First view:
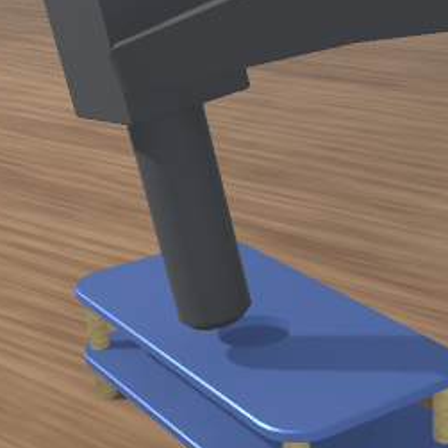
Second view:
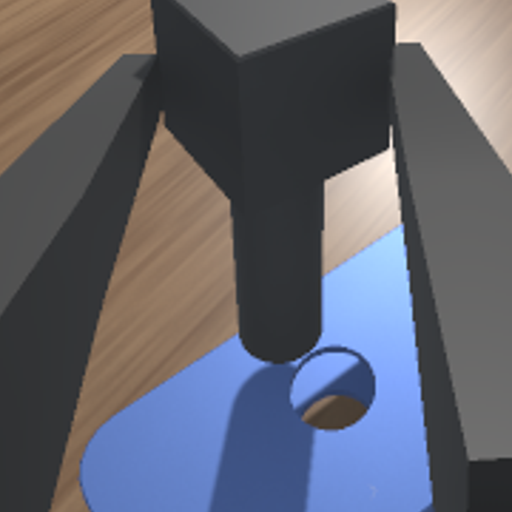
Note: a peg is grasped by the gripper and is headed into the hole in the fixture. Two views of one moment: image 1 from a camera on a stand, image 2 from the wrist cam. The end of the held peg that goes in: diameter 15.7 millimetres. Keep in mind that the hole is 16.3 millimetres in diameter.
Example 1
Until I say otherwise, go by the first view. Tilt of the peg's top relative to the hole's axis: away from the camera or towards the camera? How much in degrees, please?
Away, 4°
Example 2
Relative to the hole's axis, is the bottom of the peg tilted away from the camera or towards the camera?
Towards
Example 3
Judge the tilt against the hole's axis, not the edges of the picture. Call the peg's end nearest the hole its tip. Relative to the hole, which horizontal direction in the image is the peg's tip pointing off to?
Right
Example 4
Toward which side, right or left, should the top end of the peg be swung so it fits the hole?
right
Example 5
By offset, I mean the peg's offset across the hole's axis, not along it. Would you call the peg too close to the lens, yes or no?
Yes
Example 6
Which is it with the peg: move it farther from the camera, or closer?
Move it farther from the camera, 8.7 mm.
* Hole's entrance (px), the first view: (253,330)
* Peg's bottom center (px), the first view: (217,318)
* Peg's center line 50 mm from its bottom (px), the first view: (158,87)
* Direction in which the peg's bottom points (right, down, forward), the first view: [0.20, 0.92, 0.34]
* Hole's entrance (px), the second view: (333,386)
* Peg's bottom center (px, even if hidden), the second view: (281,334)
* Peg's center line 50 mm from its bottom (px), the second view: (275,124)
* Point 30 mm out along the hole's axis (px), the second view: (326,297)
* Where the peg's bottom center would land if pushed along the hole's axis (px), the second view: (284,355)
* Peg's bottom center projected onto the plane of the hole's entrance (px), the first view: (220,351)
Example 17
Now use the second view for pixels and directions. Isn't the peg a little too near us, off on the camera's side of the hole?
No
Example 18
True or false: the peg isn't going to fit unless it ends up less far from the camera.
True
